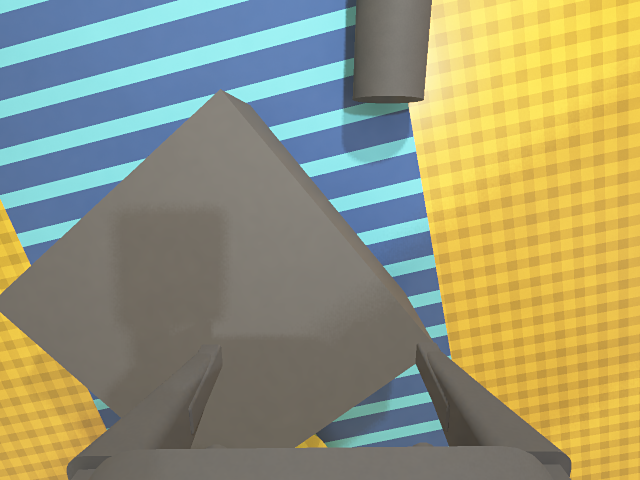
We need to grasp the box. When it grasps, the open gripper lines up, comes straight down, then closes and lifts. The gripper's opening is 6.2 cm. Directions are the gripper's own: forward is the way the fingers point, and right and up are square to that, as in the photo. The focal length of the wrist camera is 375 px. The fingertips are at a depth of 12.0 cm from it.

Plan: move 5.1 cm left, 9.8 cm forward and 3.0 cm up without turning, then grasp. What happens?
A finger hits the box on the way in.

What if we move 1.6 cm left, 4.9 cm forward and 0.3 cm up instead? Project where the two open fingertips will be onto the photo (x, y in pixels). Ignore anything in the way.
(213, 288) and (352, 287)

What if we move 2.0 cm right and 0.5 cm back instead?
(283, 363) and (484, 361)

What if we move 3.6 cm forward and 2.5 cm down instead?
(247, 360) and (391, 359)
